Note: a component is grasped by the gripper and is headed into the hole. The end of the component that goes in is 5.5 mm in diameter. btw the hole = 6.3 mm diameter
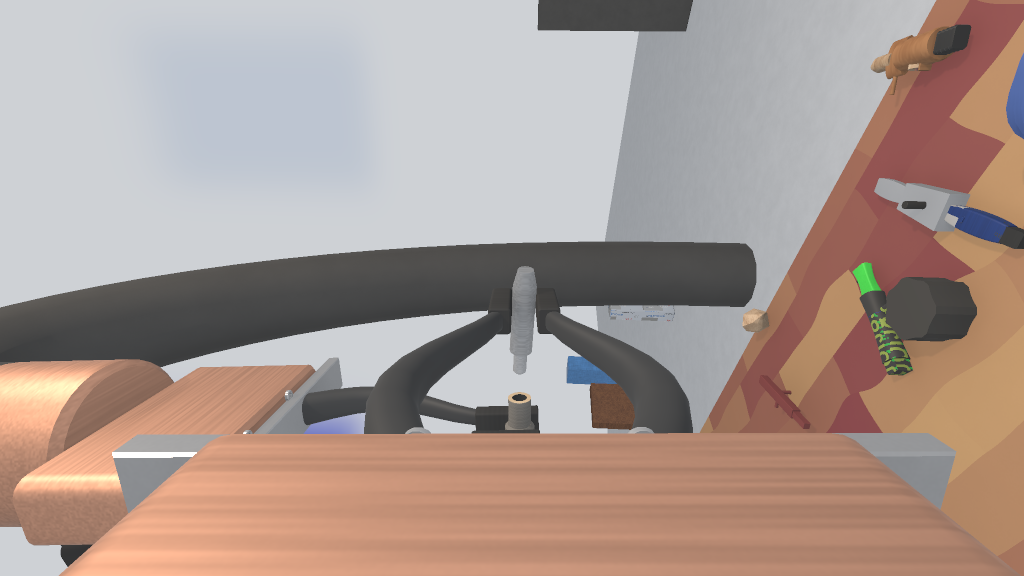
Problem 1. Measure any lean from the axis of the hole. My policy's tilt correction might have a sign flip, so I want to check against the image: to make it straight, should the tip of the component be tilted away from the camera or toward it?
The tip should be tilted toward the camera.
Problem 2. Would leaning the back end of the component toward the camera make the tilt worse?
Yes
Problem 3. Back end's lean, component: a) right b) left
a
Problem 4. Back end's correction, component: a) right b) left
b
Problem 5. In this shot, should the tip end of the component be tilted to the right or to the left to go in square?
It should be tilted to the right.
